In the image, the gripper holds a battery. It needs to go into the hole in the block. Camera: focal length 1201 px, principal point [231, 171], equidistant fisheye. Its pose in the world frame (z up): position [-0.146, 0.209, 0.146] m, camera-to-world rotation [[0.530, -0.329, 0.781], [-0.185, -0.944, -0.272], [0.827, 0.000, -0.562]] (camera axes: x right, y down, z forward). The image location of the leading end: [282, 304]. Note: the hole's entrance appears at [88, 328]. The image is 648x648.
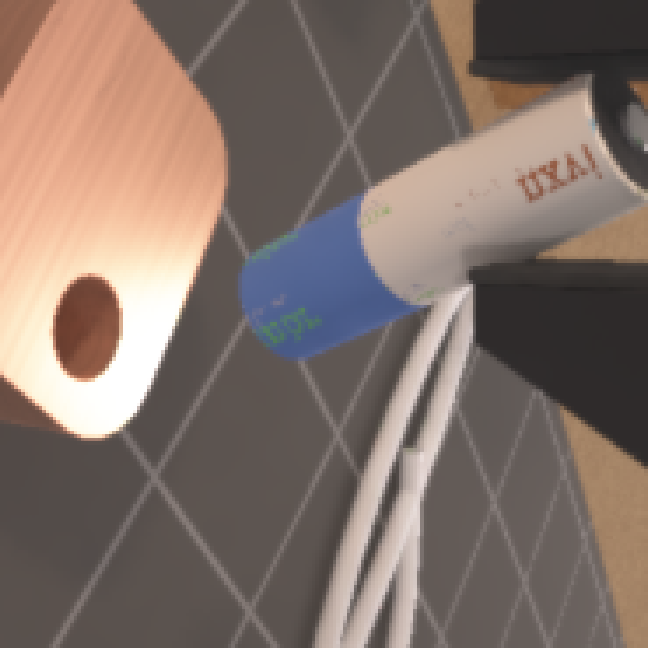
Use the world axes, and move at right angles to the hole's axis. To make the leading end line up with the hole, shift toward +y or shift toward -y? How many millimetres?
4.9 mm -y
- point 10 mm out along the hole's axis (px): [146, 334]

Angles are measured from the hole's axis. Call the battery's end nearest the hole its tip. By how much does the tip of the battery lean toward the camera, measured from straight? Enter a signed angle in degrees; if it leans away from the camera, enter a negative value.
-15°

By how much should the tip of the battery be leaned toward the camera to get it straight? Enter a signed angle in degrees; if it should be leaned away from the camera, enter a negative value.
15°
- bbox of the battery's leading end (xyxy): [237, 249, 325, 360]
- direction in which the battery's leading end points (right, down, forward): [-0.64, 0.40, 0.66]

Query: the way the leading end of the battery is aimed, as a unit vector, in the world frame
[0.04, -0.44, -0.90]
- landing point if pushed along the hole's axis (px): [89, 289]
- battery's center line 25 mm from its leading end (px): [438, 227]

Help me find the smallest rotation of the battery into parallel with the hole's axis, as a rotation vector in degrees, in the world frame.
[26, 2, 0]
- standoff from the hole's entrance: 30.6 mm

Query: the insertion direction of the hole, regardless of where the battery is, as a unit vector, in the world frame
[0.00, 0.00, -1.00]
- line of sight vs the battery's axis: 48 degrees

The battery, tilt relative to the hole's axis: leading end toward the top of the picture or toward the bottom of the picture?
down

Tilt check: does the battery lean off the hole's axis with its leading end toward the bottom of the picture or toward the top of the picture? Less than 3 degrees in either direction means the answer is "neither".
down

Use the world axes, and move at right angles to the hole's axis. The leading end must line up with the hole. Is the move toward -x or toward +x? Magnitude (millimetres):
1.9 mm -x
